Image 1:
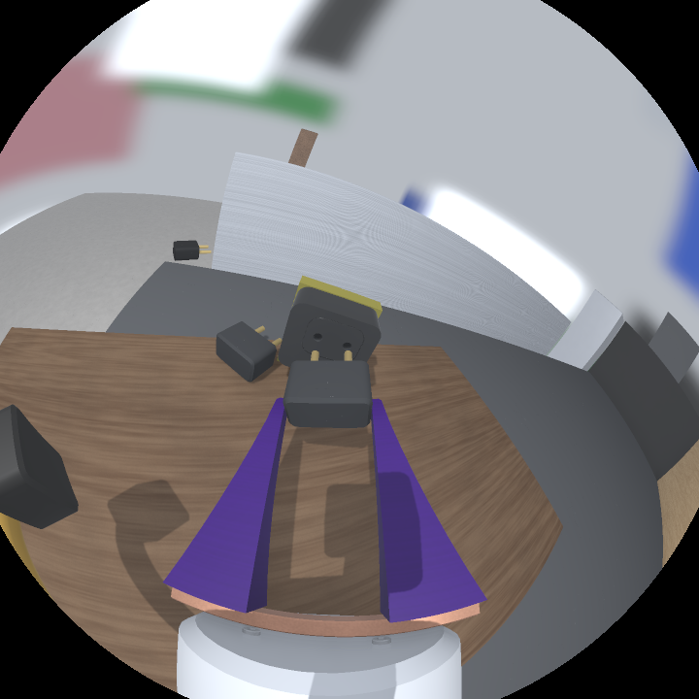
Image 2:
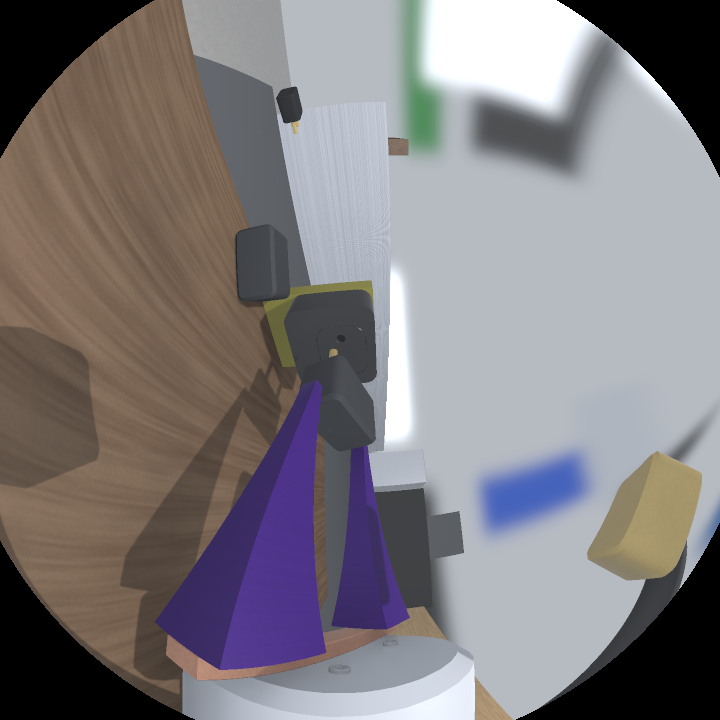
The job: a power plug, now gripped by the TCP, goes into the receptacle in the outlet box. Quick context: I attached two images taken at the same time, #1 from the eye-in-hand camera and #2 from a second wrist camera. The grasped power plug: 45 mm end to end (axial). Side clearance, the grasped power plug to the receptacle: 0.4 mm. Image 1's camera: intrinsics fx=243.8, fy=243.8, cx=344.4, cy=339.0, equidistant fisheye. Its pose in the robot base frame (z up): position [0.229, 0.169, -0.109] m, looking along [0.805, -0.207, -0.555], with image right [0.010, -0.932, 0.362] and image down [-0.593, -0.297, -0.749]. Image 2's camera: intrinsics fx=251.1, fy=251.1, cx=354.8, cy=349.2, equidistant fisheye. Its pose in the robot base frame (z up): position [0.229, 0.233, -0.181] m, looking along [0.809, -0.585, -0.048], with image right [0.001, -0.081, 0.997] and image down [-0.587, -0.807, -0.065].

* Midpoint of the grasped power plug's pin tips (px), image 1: (331, 352)
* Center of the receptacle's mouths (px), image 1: (332, 341)
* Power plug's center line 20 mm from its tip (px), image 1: (330, 377)
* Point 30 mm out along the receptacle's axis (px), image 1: (330, 376)
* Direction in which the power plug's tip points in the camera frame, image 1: [0.00, -0.60, 0.80]
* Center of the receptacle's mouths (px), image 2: (342, 352)
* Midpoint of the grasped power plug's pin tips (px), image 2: (341, 363)
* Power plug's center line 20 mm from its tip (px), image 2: (340, 388)
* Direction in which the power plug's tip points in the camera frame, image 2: [0.00, -0.60, 0.80]
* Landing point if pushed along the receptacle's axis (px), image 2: (342, 352)
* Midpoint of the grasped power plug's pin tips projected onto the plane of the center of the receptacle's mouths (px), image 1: (332, 341)
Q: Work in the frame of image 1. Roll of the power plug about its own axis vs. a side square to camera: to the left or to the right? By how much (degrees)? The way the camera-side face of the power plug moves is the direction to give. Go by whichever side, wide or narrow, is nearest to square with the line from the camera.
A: 5° left
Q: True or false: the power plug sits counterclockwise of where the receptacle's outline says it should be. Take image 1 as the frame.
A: True.
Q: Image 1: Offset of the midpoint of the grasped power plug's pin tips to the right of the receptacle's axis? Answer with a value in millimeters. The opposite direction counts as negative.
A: -0.1
